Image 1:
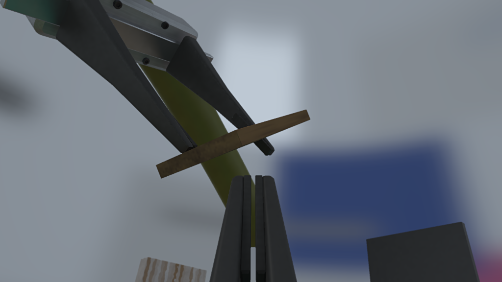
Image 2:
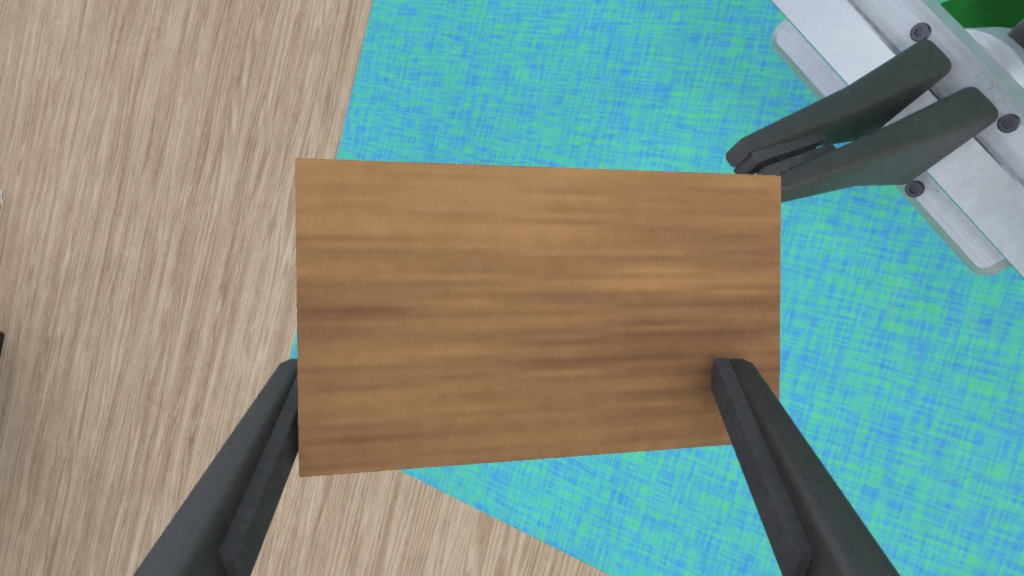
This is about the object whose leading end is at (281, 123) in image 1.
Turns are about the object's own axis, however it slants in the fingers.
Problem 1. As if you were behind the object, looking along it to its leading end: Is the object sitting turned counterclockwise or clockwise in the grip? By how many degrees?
13.8° clockwise

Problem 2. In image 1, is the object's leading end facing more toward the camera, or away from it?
Toward

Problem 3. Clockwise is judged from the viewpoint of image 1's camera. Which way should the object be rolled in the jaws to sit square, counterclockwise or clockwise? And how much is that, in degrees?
13.8° clockwise

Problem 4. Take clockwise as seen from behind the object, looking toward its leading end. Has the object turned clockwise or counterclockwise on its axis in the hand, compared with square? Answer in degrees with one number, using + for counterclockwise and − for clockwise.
-13.8
